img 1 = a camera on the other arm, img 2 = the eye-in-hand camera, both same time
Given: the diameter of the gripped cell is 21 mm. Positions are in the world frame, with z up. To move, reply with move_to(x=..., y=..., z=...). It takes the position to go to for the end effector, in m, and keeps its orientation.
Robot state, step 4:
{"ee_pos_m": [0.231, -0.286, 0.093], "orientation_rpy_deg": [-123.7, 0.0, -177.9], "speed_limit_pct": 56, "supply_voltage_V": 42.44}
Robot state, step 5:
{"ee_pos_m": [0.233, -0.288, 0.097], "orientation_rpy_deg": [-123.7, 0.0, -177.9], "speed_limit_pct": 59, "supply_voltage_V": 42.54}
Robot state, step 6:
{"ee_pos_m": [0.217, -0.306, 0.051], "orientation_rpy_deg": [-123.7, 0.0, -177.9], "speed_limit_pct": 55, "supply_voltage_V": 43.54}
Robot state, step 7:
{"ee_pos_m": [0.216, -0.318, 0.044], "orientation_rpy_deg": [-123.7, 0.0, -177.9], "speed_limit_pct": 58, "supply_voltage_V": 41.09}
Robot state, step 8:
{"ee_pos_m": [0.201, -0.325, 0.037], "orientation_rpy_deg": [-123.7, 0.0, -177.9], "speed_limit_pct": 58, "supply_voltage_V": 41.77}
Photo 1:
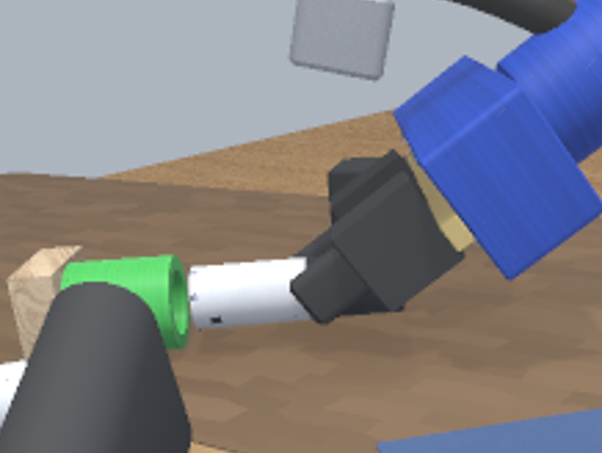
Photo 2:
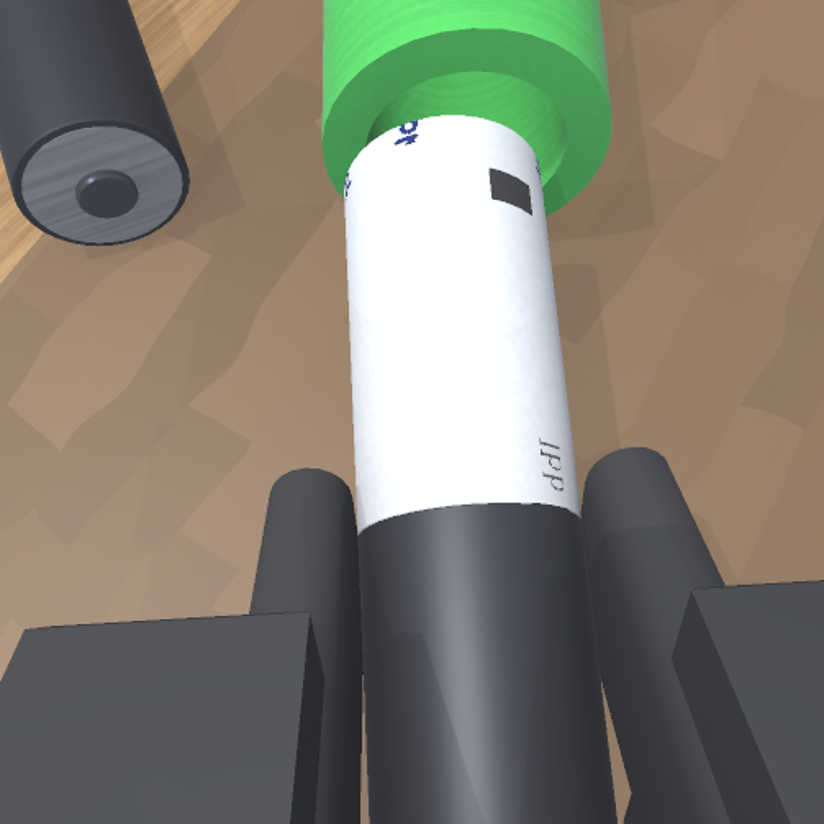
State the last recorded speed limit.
58%
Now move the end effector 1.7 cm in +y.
move_to(x=0.201, y=-0.308, z=0.037)
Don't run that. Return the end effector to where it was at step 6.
move_to(x=0.217, y=-0.306, z=0.051)
